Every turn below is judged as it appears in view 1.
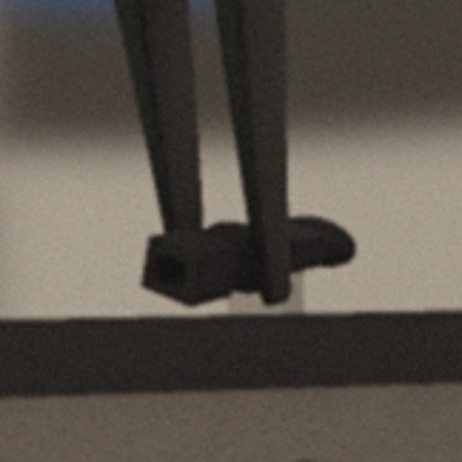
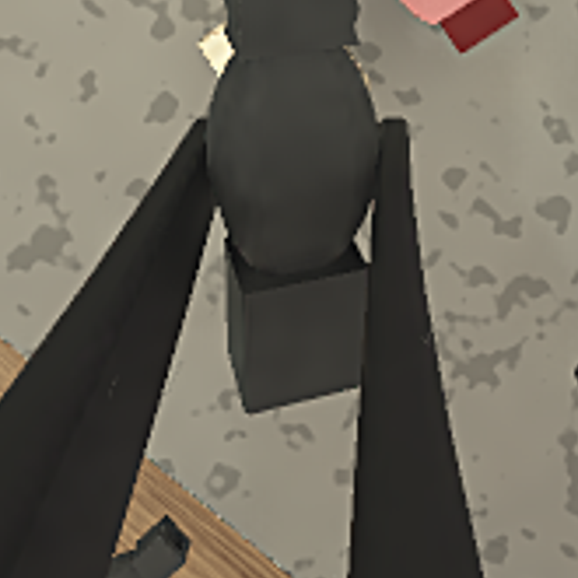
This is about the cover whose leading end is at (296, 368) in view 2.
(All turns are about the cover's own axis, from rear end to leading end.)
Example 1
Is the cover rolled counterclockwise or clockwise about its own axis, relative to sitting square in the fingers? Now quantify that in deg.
Clockwise, 20 degrees
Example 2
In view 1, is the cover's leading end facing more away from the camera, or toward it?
Toward
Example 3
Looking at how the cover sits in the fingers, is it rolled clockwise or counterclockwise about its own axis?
Clockwise
